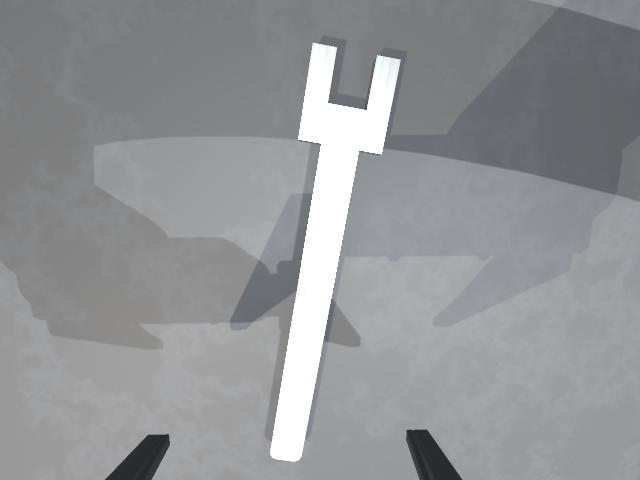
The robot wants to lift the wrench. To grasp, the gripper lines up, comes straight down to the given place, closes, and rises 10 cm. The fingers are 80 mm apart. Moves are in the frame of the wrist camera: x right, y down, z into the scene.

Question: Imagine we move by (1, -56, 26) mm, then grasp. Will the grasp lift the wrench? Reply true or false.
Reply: true

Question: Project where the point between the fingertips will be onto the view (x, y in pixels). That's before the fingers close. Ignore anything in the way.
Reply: (297, 266)

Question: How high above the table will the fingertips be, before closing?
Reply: 5 mm

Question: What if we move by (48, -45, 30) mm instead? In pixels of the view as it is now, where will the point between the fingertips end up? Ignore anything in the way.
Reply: (407, 291)
